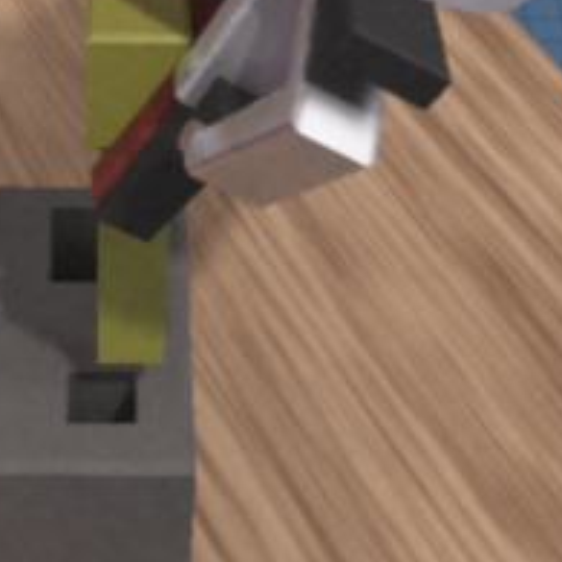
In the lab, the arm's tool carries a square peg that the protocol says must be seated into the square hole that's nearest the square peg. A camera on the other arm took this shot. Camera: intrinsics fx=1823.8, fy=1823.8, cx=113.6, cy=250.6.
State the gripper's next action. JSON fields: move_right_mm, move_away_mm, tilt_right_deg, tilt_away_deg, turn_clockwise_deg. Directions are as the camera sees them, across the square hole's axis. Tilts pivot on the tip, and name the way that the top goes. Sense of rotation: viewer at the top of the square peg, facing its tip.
{"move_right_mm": -4.6, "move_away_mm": -5.2, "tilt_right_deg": 0, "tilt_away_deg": -5, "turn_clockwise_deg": 0}
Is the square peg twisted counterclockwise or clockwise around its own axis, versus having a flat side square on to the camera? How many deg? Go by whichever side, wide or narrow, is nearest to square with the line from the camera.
2 degrees counterclockwise
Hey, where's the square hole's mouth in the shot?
(102, 397)
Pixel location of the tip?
(129, 340)
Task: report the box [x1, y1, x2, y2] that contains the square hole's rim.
[66, 371, 137, 424]
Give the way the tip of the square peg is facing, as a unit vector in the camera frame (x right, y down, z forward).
[-0.01, 0.77, 0.63]
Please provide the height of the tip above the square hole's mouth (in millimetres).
8.8
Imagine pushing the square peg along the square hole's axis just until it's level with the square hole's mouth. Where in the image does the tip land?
(129, 375)
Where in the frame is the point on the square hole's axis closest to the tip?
(102, 362)
